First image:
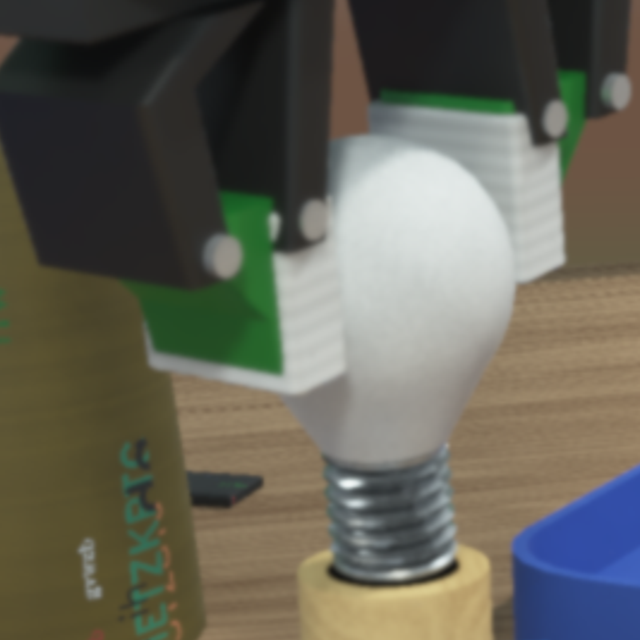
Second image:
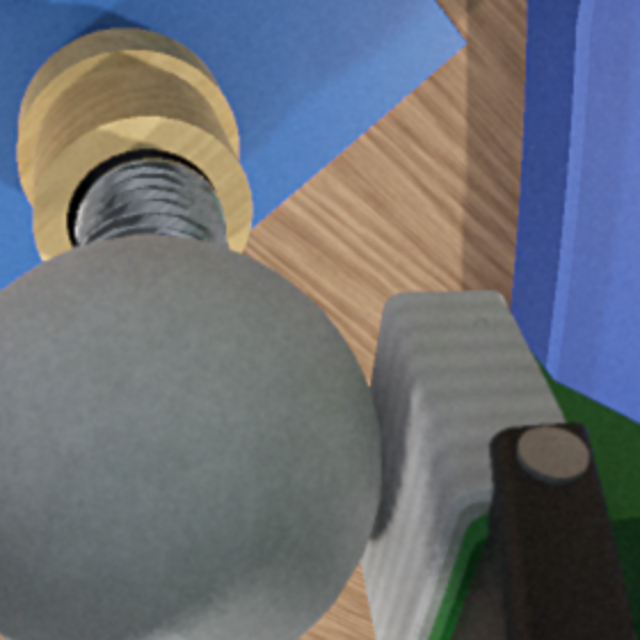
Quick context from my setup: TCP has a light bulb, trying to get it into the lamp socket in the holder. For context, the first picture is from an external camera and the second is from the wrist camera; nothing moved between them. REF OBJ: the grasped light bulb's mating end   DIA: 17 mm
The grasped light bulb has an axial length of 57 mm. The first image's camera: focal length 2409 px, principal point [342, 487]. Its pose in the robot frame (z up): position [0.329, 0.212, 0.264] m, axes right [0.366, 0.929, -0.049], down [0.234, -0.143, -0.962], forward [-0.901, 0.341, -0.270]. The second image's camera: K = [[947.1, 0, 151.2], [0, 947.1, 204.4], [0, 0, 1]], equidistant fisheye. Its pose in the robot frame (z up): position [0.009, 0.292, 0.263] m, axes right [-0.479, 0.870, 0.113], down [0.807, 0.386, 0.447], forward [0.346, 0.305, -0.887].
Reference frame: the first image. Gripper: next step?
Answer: Swing the light bulb's rear end 2° right and 7° to the far side, pivoting on its leading end. Shift the light bulb 1 mm to the near side. Then slide it straight in.
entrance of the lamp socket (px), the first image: [393, 567]
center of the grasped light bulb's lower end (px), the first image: [394, 557]
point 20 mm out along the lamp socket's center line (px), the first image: [386, 420]
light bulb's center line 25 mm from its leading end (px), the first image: [378, 380]
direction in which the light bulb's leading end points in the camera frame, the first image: [0.09, 0.92, 0.38]
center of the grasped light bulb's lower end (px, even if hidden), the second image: [151, 221]
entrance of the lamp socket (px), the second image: [143, 220]
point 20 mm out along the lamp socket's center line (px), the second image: [165, 316]
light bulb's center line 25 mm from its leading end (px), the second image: [151, 359]
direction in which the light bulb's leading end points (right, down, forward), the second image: [0.00, -0.49, 0.87]
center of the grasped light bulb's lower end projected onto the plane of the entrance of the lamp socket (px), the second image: [150, 217]
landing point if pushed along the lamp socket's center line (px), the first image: [394, 565]
